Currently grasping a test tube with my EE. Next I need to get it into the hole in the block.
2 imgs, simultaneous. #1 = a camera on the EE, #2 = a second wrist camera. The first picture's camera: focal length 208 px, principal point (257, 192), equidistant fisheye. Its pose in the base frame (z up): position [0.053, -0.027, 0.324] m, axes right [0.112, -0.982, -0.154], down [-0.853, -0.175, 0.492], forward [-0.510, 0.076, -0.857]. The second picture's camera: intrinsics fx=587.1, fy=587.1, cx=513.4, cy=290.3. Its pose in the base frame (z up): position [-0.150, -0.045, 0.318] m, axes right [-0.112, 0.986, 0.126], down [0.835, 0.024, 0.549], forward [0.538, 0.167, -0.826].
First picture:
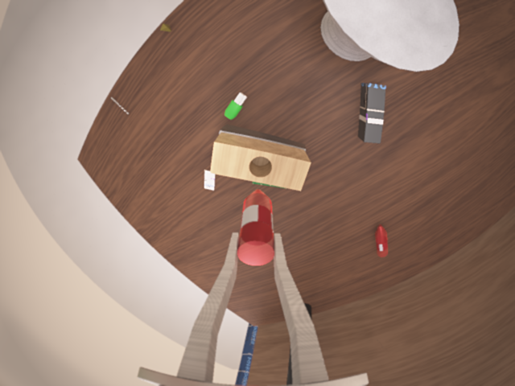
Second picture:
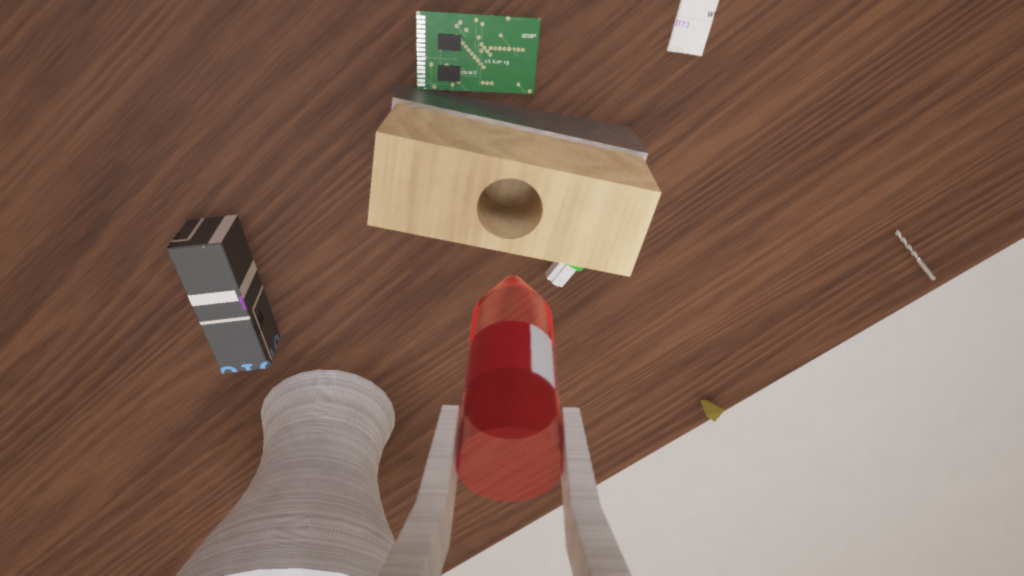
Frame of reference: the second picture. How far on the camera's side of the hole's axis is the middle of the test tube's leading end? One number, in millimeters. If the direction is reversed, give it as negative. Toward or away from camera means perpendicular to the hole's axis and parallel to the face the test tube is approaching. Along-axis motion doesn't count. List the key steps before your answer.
The second picture: tip at (512, 282), hole at (509, 209)
The first picture: tip at (258, 192), hole at (260, 167)
Let g be the gap along the axis, d the offset away from the second picture's camera, and s the offset to the right in the second picture
s ≈ 2.1 mm
In the second picture it looks 24.1 mm out along the axis: 0.41 g + 0.91 d - 0.01 s = 24.1
In the first picture it looks 23.6 mm out along the axis: 0.42 g - 0.91 d - 0.03 s = 23.6
Solving: g = 57.6 mm, d = 0.6 mm
=> -0.6
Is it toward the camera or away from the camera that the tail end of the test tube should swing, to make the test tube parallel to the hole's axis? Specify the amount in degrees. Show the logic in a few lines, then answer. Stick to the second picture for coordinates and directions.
If it were straight, the test tube would be seen about 31° from end-on
It's seen about 31° from end-on
Its tail end leans 31 - 31 = 0°
=> 0°
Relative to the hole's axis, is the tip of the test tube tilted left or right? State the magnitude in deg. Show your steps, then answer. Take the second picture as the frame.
Tip at (512, 282)
50 mm back along its center line: (511, 382)
If it were straight, that would be at (510, 381)
The difference has a component of 1.0 px right
At about 3.82 px/mm, that's 1.0 / 3.82 = 0.3 mm
Its tail end leans asin(0.3 / 50) = 0° that way
=> 0°
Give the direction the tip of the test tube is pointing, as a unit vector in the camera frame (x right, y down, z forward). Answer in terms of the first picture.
[0.02, -0.52, 0.85]
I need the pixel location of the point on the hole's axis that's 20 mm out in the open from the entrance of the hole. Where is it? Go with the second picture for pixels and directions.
(508, 230)
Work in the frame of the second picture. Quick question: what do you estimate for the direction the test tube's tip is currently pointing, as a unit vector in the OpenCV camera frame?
[0.01, -0.53, 0.85]
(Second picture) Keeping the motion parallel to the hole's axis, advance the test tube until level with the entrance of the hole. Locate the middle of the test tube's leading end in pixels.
(514, 210)
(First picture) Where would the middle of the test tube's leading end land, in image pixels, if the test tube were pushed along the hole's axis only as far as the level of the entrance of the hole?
(258, 166)
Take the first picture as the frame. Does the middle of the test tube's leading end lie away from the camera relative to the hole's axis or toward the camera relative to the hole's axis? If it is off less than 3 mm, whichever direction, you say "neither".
neither
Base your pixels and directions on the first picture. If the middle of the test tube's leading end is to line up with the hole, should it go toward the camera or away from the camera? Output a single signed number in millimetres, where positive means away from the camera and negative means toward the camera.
+0.6
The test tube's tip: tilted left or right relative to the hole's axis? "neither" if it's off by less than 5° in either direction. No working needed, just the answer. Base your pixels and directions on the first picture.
neither
